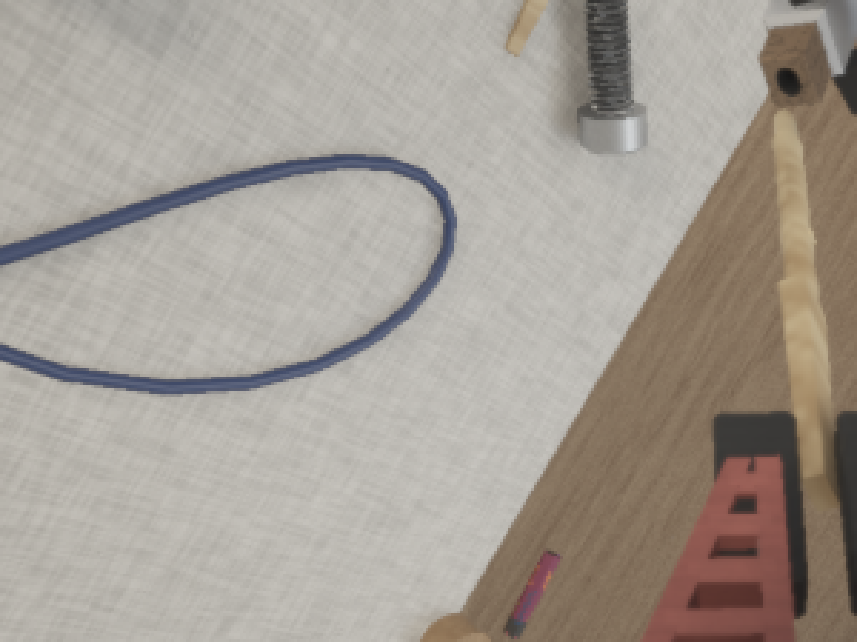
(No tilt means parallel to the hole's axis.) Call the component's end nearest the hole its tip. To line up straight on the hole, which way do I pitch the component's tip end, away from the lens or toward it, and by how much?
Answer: Toward the lens, 15°

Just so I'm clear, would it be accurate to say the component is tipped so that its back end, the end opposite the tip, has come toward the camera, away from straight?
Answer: Yes

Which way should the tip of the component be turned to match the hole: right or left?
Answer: Right

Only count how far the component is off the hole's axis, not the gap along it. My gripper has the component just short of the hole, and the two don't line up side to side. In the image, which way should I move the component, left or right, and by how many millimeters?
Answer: Left, 2 mm

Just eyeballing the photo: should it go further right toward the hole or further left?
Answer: It should go further left.

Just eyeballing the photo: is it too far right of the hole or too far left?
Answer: It's too far right.
